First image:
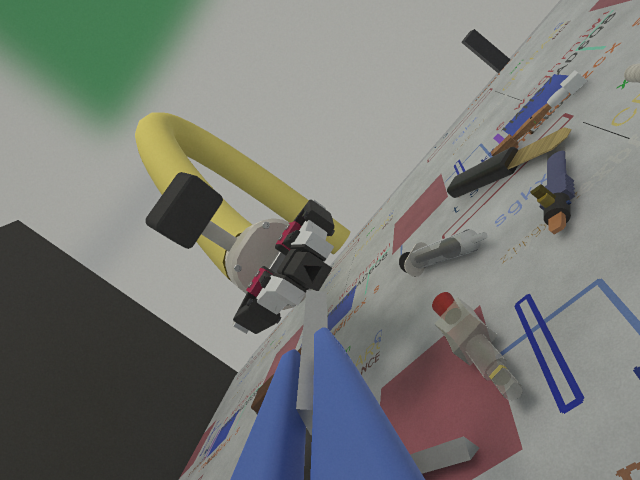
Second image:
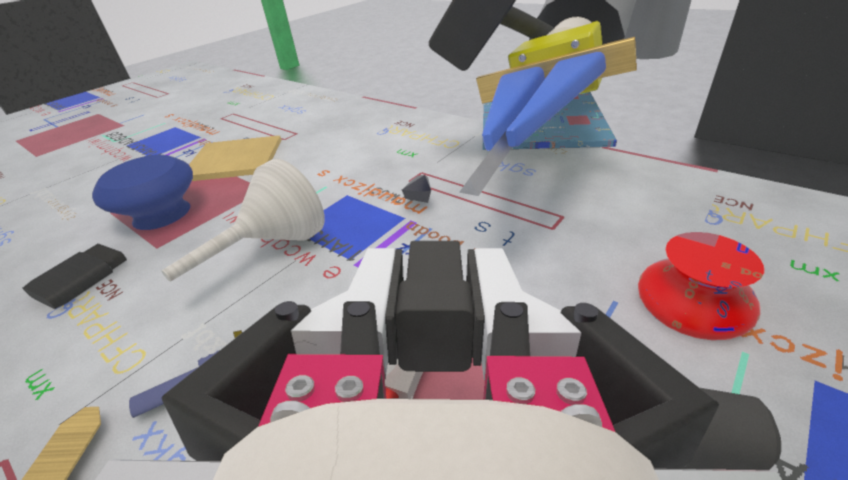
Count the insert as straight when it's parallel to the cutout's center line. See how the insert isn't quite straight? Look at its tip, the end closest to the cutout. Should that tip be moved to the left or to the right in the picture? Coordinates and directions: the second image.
Right
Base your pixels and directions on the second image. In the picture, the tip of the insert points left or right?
left
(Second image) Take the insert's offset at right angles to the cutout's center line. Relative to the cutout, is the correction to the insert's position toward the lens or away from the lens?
Away from the lens
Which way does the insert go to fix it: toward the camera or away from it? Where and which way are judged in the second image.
Away from the camera, 4.5 mm.
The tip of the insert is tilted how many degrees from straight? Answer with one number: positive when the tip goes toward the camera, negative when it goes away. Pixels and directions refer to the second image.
-4°
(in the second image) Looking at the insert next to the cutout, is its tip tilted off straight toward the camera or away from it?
Its tip is tilted off away from the camera.
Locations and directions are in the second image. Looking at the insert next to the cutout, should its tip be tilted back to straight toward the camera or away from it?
Its tip should be tilted back toward the camera.
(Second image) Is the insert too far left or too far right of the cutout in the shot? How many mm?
Right, 13.2 mm
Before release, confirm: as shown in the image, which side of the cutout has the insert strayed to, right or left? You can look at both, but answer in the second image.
Right
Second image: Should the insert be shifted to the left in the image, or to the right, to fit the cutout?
It should be shifted to the left.
